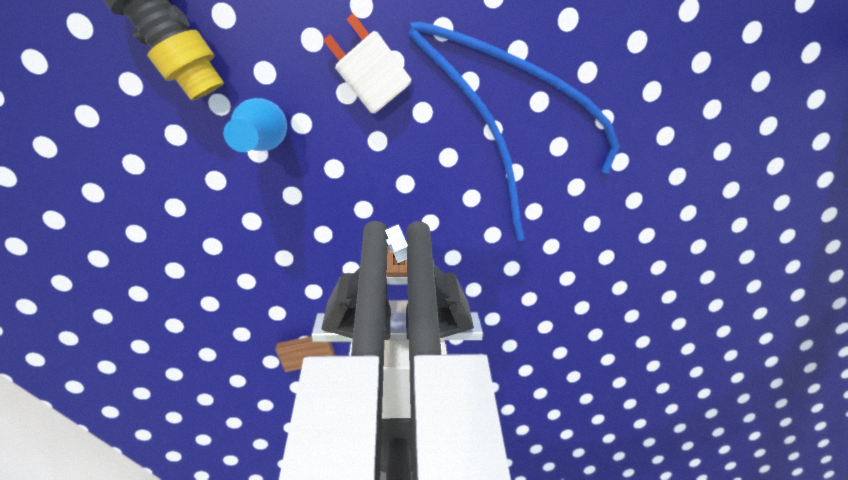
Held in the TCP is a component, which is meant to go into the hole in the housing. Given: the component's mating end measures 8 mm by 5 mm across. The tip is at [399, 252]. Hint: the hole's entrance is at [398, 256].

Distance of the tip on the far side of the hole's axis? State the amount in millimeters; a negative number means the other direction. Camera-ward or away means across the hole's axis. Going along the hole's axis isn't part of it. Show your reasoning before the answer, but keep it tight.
Tip at [399, 252], hole at [398, 256]
Gap along the axis ≈ 22.6 mm
Pushed straight in, it lands at [399, 266]
Its miss has a component of 9.8 px nearer to the camera
Scale that way ≈ 1.99 px/mm
Offset = 9.8 / 1.99 = 4.9 mm
=> -4.9

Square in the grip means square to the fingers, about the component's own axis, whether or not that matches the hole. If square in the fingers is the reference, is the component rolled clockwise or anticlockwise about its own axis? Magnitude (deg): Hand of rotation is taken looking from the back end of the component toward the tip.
23 deg anticlockwise

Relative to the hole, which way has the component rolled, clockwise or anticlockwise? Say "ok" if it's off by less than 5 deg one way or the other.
Anticlockwise

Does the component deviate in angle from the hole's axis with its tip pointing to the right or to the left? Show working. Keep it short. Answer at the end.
Tip at [399, 252]
10 mm back along its center line: [398, 245]
If it were straight, that would be at [399, 245]
The difference has a component of 1.6 px to the left
At about 2.48 px/mm, that's 1.6 / 2.48 = 0.6 mm
Its back end leans asin(0.6 / 10) = 3° that way, so its tip points to the right
=> Right
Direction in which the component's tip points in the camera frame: [0.01, 0.32, 0.95]
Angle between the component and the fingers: 60 deg
